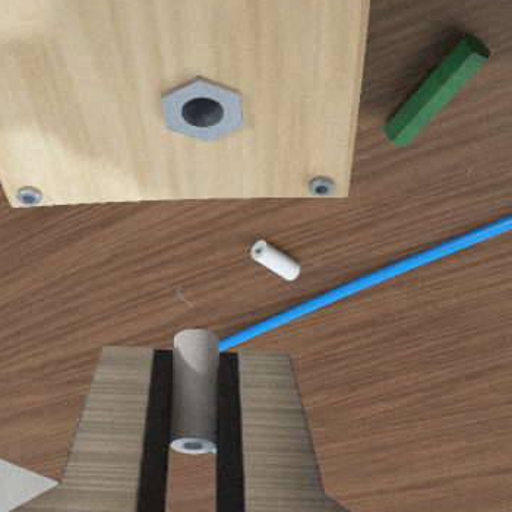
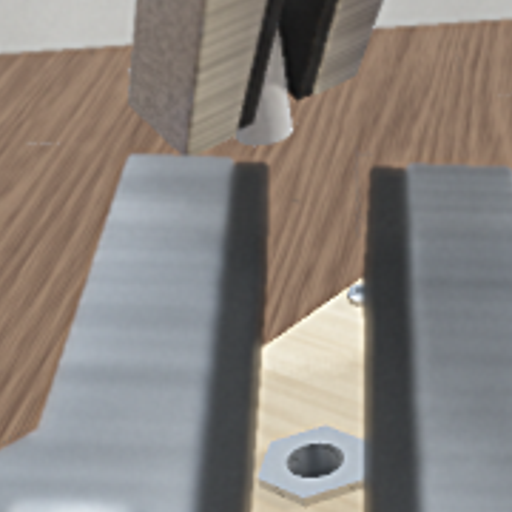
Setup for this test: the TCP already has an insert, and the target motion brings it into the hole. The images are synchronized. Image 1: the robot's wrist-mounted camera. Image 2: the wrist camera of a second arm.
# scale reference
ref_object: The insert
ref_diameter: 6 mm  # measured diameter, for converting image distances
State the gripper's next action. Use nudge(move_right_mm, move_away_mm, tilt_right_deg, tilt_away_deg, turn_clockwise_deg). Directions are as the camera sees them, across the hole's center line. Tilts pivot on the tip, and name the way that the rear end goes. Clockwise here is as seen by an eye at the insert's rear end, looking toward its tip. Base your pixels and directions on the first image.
nudge(0.0, -0.2, 0, 0, 0)
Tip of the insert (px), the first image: (196, 339)
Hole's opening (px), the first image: (202, 112)
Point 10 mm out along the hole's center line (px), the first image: (201, 157)
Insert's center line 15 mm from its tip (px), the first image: (192, 444)
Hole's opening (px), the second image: (315, 460)
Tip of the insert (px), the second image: (264, 133)
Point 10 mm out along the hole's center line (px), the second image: (304, 390)
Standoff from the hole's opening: 42.6 mm
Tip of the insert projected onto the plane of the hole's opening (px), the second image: (313, 459)
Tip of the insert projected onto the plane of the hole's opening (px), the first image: (202, 113)
